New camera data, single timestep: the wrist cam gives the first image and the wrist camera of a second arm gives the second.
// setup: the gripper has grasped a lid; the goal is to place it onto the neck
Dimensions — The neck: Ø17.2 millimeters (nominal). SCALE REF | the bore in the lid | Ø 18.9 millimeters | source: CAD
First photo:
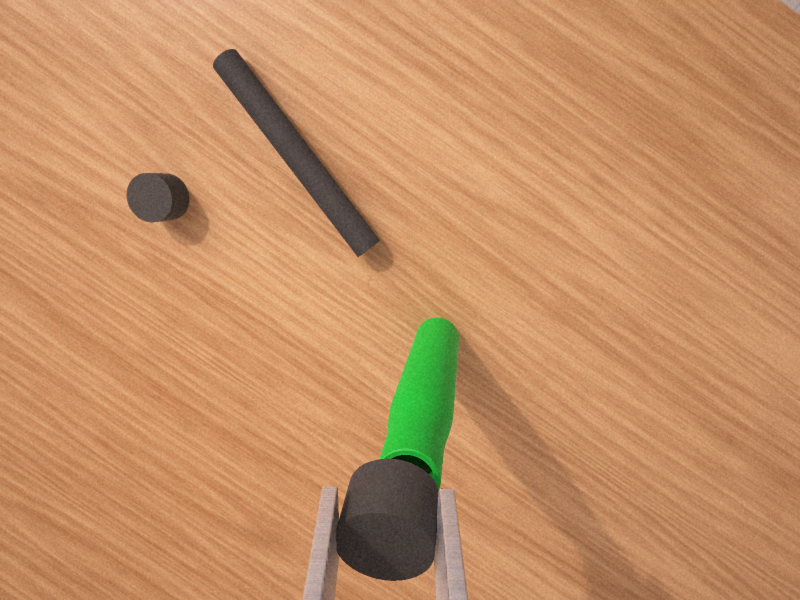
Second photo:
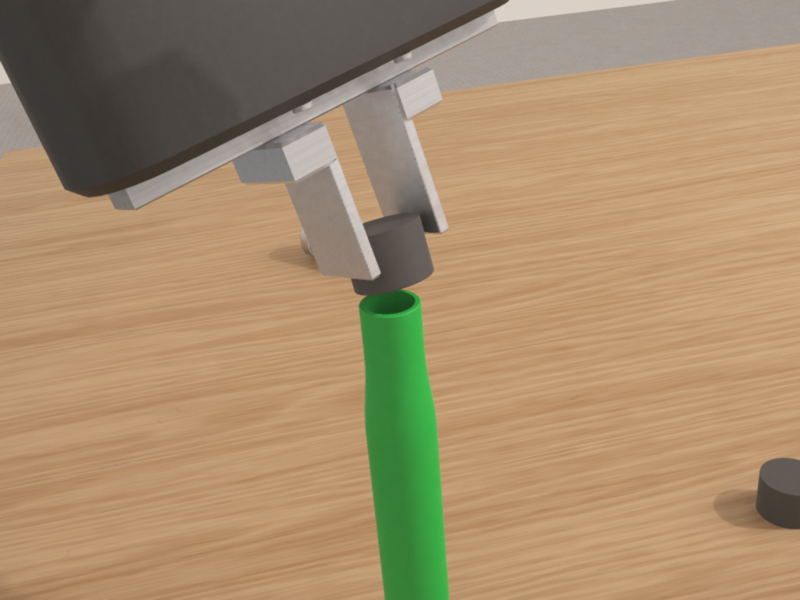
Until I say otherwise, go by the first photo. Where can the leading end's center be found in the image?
(394, 491)
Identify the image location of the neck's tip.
(407, 479)
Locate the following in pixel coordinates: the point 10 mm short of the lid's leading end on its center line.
(387, 525)
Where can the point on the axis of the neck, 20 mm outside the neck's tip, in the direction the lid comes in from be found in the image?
(396, 529)
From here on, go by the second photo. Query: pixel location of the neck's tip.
(389, 302)
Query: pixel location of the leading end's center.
(394, 280)
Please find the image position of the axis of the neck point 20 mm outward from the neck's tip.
(383, 234)
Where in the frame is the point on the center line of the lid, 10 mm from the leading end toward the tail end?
(384, 246)
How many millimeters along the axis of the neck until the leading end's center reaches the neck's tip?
5.4 mm
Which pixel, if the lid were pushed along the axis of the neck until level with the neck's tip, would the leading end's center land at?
(396, 298)
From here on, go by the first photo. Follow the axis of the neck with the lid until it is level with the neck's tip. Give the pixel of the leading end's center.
(397, 479)
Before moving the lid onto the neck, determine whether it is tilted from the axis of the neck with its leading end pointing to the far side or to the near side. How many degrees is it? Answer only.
near side, 15°
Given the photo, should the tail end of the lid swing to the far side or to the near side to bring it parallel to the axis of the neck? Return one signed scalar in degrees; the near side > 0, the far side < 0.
15
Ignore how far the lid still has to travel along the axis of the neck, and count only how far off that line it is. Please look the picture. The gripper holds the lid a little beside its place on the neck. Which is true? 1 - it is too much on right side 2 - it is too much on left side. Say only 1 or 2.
2
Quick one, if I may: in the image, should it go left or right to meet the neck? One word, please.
right
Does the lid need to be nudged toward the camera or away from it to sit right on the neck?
Toward it
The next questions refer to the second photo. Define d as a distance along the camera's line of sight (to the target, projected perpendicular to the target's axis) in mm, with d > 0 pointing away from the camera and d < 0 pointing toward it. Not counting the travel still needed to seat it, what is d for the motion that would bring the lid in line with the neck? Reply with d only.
-2.0
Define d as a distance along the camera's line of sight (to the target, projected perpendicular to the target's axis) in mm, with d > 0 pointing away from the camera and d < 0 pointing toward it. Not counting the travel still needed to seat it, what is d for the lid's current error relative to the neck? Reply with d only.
2.0
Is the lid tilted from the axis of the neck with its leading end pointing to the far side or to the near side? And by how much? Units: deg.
near side, 11°
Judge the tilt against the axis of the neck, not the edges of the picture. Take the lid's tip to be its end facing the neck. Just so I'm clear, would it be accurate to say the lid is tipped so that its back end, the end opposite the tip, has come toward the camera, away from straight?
No
